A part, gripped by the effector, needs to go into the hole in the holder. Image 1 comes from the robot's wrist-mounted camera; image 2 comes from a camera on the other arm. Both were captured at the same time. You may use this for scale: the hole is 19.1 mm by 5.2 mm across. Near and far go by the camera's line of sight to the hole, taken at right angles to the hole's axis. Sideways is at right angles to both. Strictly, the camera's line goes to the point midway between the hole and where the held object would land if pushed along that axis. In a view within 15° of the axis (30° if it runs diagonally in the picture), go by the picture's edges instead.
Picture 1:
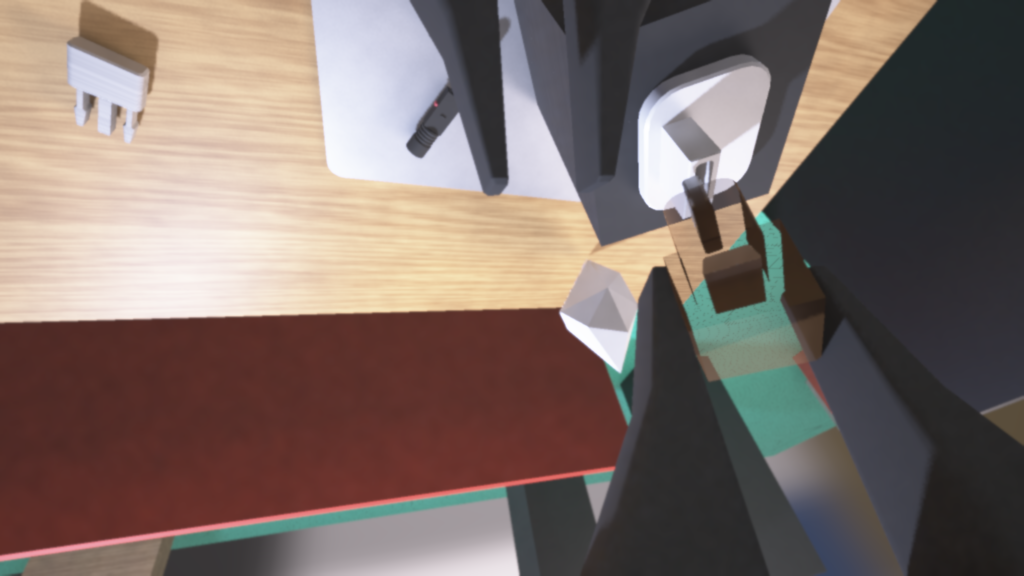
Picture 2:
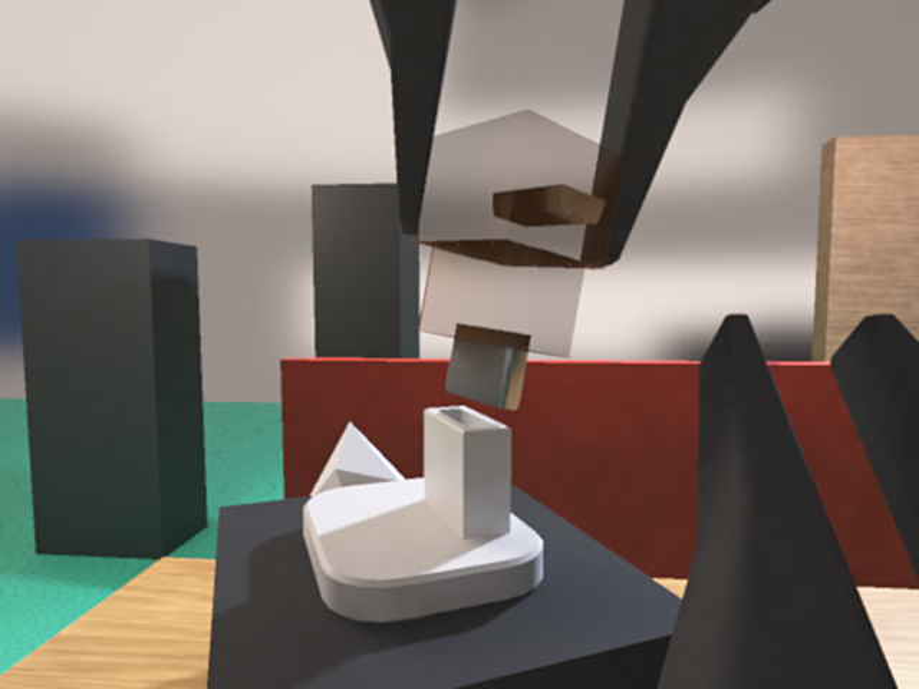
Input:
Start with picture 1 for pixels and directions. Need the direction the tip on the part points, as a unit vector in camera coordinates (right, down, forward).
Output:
[0.00, -0.80, 0.60]
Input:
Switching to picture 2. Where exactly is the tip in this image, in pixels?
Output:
(479, 399)
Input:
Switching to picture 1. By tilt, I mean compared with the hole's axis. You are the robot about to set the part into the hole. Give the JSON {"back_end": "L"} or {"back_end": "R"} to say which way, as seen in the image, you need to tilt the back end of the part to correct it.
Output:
{"back_end": "R"}
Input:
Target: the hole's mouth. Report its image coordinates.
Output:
(701, 188)
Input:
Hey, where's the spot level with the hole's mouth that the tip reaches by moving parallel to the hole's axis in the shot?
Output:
(690, 192)
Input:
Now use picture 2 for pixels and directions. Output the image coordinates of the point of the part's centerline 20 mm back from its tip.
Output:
(497, 299)
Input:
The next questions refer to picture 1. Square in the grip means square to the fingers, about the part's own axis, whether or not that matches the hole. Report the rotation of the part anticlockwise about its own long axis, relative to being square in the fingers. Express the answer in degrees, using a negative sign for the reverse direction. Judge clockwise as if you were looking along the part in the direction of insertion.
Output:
31
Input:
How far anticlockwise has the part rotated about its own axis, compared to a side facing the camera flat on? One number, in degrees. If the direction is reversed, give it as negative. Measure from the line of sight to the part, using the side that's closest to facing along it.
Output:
-4
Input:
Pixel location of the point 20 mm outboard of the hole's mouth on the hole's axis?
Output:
(736, 232)
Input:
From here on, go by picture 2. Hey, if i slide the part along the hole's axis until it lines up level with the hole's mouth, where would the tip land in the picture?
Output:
(479, 415)
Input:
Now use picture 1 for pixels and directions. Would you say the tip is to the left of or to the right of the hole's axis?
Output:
left
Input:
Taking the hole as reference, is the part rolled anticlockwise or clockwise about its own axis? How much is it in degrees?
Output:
15° anticlockwise
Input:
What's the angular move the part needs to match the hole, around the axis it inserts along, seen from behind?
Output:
15 degrees clockwise
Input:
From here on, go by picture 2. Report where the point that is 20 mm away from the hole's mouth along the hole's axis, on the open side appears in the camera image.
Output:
(464, 314)
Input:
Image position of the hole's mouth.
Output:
(464, 417)
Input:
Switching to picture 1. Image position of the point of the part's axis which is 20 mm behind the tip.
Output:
(715, 248)
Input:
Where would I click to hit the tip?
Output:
(695, 198)
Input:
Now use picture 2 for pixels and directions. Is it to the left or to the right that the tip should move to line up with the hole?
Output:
left
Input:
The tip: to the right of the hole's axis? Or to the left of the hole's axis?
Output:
right
